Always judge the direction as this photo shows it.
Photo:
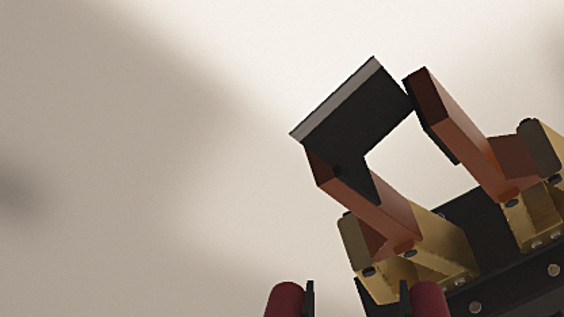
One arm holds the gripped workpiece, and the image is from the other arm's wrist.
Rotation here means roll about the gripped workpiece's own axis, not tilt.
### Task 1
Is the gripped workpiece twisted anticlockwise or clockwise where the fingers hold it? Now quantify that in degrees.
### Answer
anticlockwise, 17°

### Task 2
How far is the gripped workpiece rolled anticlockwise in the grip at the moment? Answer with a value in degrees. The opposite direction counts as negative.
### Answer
17
